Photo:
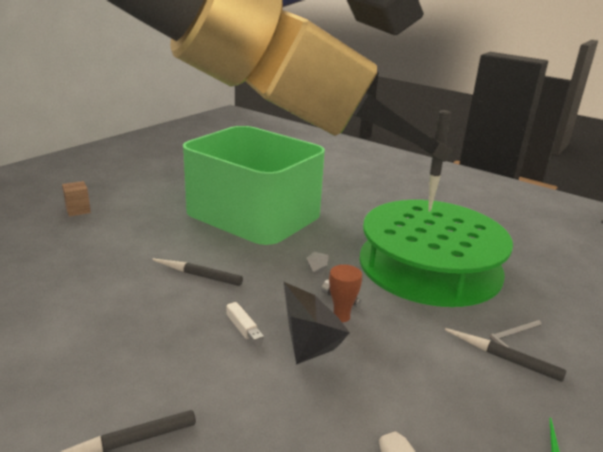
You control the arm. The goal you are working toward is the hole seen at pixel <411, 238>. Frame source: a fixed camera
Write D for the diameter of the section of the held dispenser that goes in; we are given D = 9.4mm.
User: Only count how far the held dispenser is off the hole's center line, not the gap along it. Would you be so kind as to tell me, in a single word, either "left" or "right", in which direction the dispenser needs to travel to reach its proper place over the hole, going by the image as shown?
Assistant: left
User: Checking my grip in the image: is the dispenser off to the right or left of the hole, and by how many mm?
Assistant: Right, 11 mm
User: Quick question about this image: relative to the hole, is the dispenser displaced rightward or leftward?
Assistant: It's displaced rightward.
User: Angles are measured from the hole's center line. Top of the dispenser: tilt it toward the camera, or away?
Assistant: Toward
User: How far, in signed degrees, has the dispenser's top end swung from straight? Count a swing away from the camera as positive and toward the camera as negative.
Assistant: +2°
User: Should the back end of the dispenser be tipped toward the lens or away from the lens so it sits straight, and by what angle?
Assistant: Toward the lens, 2°
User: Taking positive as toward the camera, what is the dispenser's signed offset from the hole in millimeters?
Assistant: -8 mm
